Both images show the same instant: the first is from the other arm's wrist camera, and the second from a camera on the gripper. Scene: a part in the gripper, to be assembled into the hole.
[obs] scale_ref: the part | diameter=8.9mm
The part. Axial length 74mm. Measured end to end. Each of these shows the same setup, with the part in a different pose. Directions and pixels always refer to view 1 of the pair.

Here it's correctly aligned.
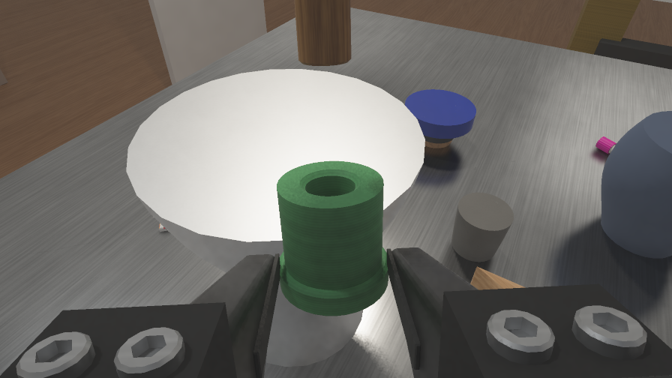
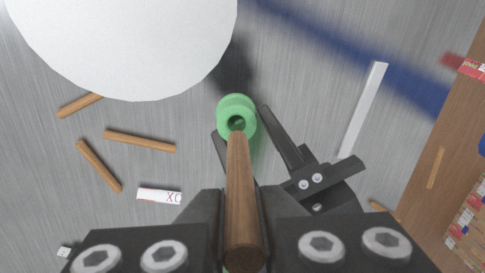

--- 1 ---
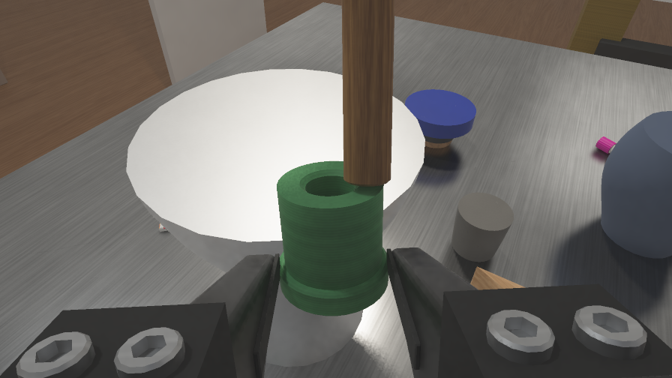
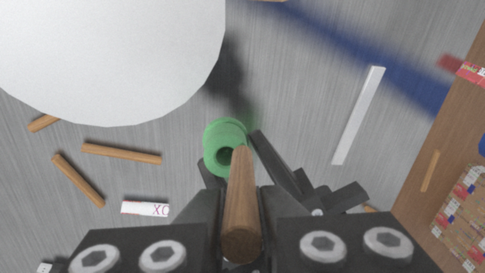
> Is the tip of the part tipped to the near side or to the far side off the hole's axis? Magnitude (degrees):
11 degrees to the near side

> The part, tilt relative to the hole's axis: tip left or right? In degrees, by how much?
1 degree left

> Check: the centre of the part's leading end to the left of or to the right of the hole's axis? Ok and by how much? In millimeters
7.1 mm right

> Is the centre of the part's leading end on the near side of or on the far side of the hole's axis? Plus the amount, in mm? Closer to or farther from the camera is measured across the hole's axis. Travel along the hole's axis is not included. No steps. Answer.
1.7 mm to the near side

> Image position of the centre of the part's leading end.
(367, 180)

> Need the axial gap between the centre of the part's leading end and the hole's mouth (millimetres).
0.9

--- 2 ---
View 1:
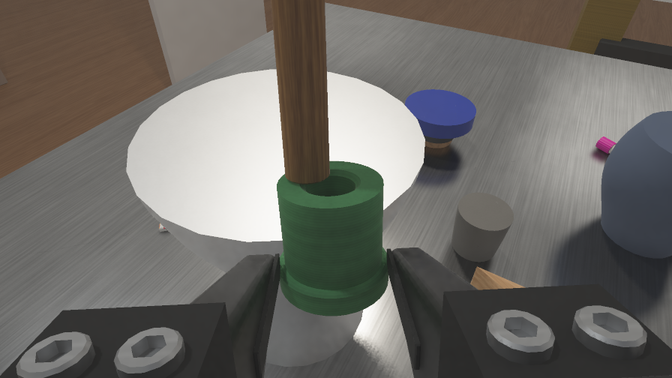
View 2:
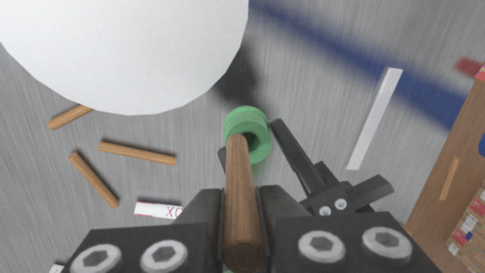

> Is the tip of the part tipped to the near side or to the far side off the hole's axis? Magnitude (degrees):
1 degree to the near side

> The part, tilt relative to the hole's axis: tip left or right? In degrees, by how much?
1 degree left

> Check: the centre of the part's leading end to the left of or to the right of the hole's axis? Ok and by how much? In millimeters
4.4 mm left

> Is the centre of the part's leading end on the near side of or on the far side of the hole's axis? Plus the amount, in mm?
2.8 mm to the far side

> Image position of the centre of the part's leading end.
(307, 175)

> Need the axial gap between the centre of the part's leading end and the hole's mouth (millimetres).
0.2
